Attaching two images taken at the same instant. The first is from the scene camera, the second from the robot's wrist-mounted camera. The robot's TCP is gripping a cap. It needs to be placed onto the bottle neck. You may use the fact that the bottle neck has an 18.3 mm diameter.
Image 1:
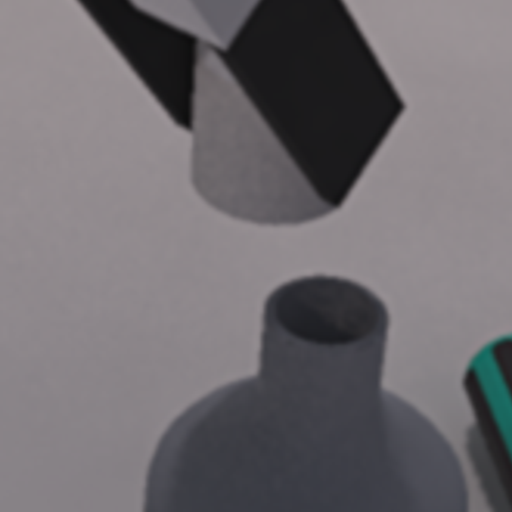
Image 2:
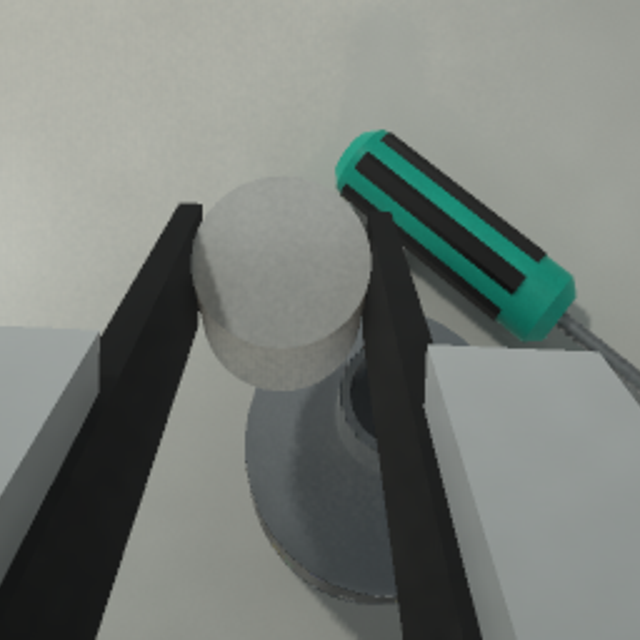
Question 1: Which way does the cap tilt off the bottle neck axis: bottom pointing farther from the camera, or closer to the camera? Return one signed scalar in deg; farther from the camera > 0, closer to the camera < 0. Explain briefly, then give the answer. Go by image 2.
Bottom at [281, 310]
20 mm back along its center line: [281, 264]
If it were straight, that would be at [281, 264]
The difference has a component of 0.0 px farther from the camera
At about 7.16 px/mm, that's 0.0 / 7.16 = 0.0 mm
Its tail end leans asin(0.0 / 20) = 0° that way
Final answer: 0
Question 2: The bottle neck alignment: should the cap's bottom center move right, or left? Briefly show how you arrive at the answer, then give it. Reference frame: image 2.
Bottom at [281, 310], bottle neck at [398, 394]
Gap along the axis ≈ 9.7 mm
Pushed straight on, it lands at [282, 329]
Its miss has a component of 125.9 px left
Scale that way ≈ 6.43 px/mm
Offset = 125.9 / 6.43 = 19.6 mm
Final answer: Right
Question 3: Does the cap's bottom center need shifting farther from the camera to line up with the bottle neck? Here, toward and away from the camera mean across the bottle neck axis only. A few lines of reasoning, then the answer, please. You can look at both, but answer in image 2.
Image 2: bottom at [281, 310], bottle neck at [398, 394]
Image 1: bottom at [271, 179], bottle neck at [326, 312]
Let g be the gap along the axis, d the offset away from image 2's camera, and s the offset to the right in image 2
s ≈ -19.6 mm
In image 2 it looks 4.1 mm out along the axis: 0.25 g + 0.94 d + 0.23 s = 4.1
In image 1 it looks 18.7 mm out along the axis: 0.79 g + 0.46 d - 0.41 s = 18.7
Solving: g = 9.7 mm, d = 6.6 mm
Final answer: No
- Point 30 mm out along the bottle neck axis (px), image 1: [344, 139]
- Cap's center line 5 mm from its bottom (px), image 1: [273, 150]
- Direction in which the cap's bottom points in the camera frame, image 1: [-0.09, 0.78, 0.62]
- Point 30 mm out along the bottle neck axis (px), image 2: [420, 338]
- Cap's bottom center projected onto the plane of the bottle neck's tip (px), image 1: [266, 231]
